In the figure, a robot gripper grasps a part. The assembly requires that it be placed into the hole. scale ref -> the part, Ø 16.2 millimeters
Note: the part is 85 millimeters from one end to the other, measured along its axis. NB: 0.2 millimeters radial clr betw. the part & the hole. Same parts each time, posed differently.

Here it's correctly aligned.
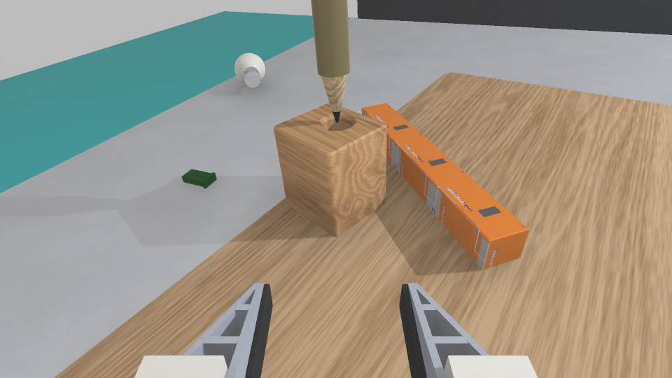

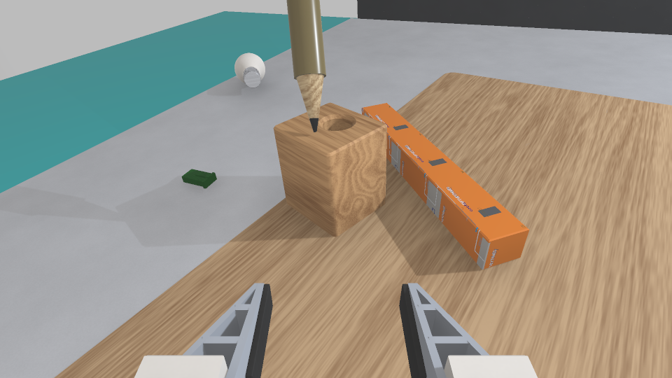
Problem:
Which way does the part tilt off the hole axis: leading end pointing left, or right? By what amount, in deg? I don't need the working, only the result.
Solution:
0°

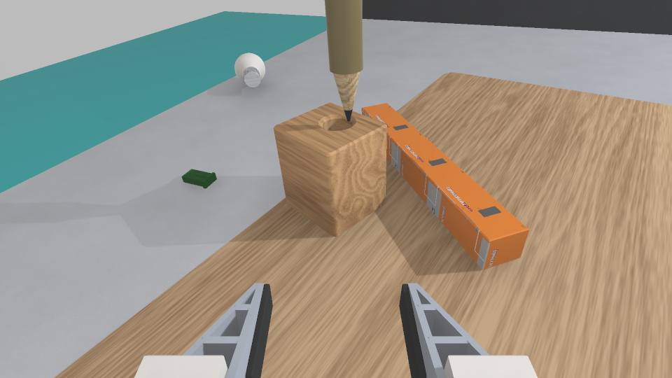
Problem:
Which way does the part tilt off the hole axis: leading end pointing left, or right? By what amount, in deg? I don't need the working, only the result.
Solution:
0°

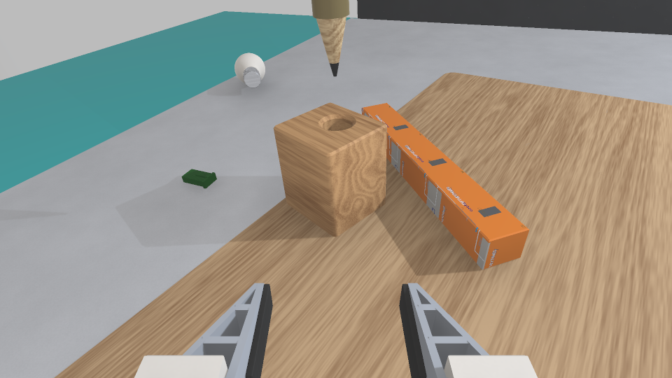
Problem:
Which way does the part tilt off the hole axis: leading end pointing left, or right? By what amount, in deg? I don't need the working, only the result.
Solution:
0°

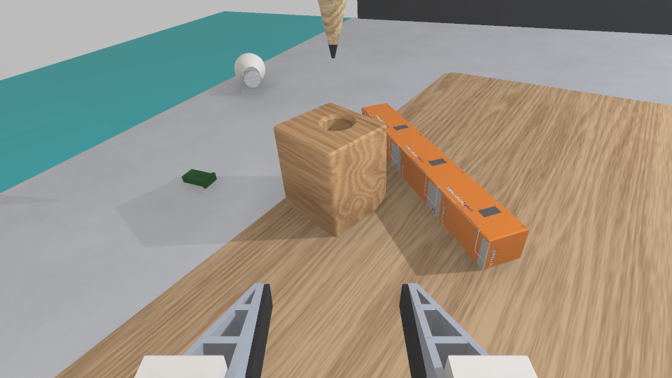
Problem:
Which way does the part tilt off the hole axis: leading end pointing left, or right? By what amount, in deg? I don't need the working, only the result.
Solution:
3° left

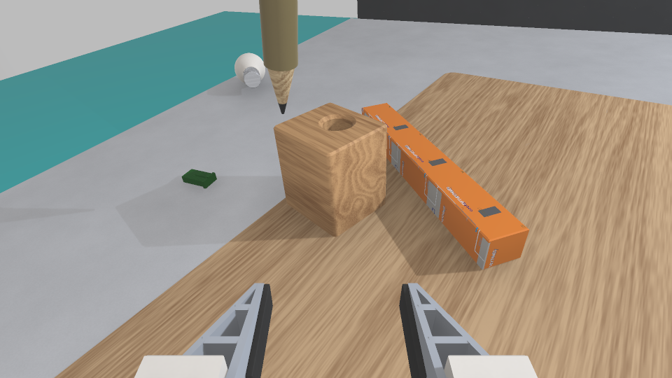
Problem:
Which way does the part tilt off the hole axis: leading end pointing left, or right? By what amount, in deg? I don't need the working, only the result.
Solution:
6° left

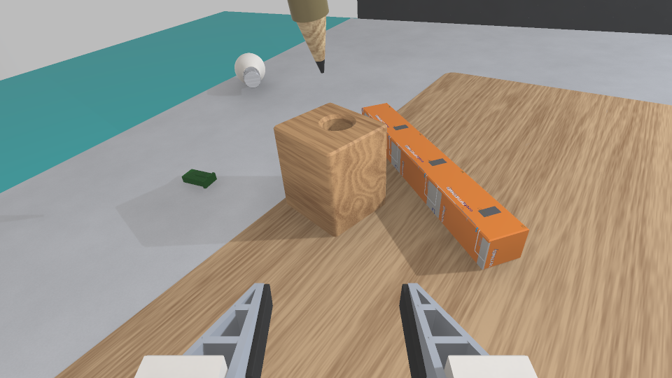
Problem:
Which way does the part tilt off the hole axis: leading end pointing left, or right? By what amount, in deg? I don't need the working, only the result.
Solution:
6° right

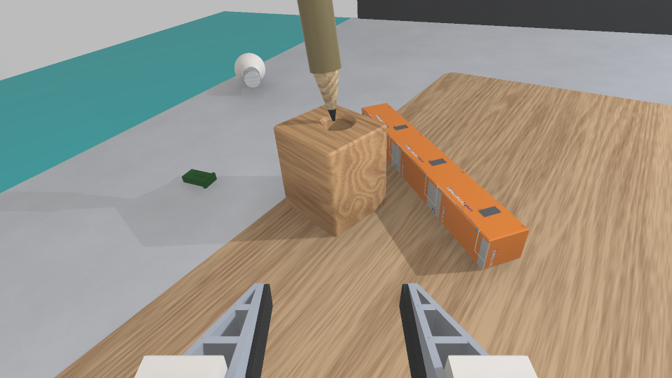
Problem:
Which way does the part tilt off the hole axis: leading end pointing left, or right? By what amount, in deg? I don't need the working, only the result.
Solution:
5° right
